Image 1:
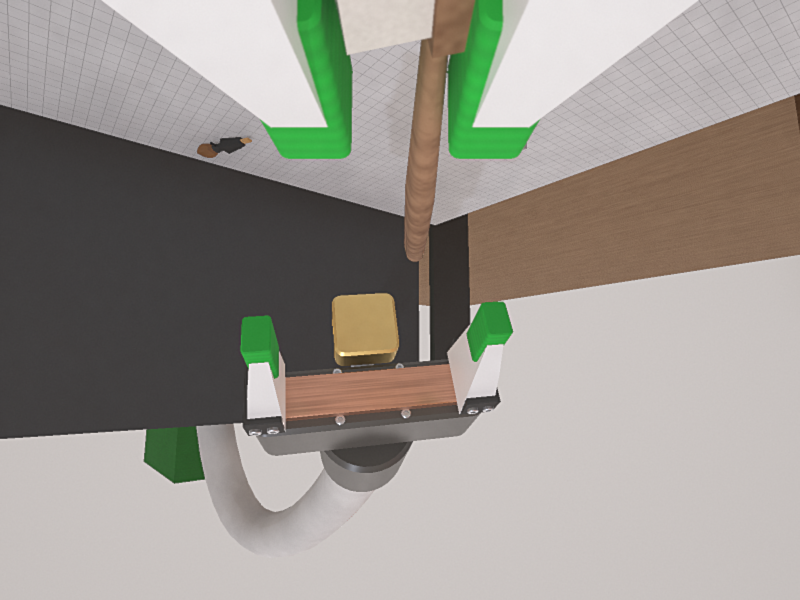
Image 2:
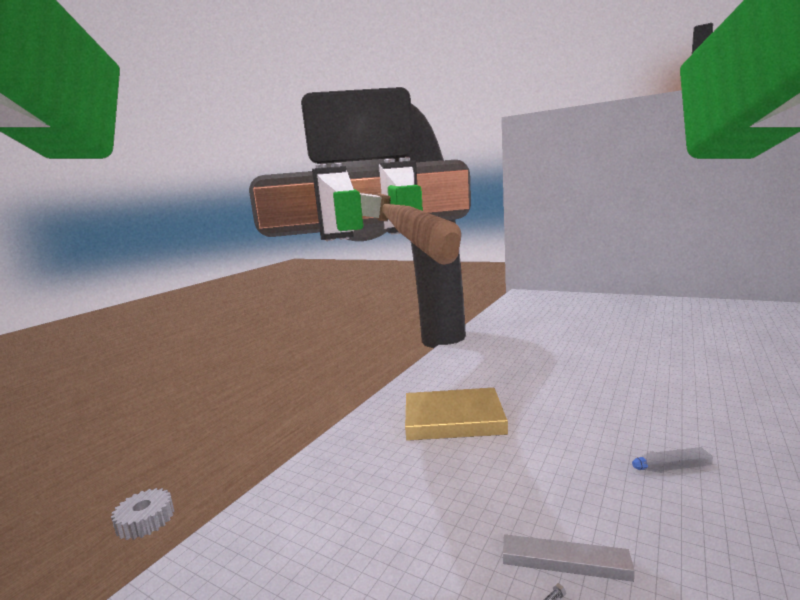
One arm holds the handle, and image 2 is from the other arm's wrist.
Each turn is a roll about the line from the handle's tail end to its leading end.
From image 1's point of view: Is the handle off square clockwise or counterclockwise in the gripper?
counterclockwise
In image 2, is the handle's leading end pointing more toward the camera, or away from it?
toward
